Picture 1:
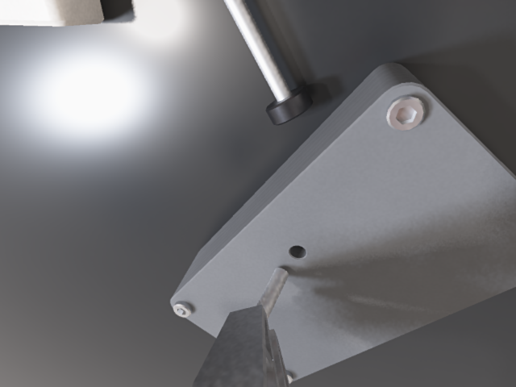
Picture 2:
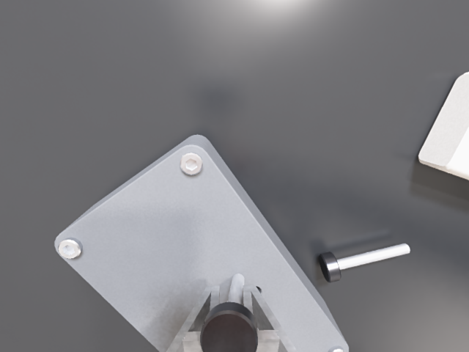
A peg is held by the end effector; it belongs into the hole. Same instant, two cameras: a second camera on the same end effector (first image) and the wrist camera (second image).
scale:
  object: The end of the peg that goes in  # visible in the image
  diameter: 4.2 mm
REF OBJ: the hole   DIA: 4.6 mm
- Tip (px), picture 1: (282, 271)
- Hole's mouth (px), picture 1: (297, 252)
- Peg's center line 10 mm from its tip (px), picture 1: (267, 301)
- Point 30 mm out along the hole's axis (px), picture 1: (279, 356)
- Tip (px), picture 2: (238, 279)
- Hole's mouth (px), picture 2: (255, 292)
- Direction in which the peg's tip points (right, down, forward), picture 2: [0.06, 0.02, 1.00]
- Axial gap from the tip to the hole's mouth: 0.7 mm
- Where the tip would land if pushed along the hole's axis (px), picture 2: (238, 278)
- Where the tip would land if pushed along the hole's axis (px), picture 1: (282, 270)

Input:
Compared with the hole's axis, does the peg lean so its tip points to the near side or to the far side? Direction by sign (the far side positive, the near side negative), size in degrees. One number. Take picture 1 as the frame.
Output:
-14

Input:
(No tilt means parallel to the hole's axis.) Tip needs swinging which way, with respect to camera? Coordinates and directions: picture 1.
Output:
Away from the camera.

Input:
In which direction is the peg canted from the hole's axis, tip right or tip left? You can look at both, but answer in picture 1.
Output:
Right

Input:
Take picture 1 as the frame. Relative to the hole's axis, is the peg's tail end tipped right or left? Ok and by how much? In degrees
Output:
Left, 13 degrees

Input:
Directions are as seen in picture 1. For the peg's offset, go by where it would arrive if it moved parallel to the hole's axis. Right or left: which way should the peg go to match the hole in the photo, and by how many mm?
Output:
Right, 3.2 mm

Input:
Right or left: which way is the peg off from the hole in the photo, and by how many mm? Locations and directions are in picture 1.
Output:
Left, 3.2 mm

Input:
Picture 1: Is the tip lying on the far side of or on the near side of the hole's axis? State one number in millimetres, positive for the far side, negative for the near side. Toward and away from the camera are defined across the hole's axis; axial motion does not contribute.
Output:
+7.9

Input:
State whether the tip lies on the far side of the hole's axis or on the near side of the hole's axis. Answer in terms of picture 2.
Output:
Near side

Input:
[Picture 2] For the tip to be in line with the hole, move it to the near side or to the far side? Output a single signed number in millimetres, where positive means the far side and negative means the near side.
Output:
+6.8
